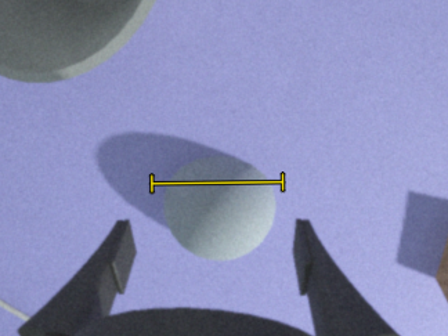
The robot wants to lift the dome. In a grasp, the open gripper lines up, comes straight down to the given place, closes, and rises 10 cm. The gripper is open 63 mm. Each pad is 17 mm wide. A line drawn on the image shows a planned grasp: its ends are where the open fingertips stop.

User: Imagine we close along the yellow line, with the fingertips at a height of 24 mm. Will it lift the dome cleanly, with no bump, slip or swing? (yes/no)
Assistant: no
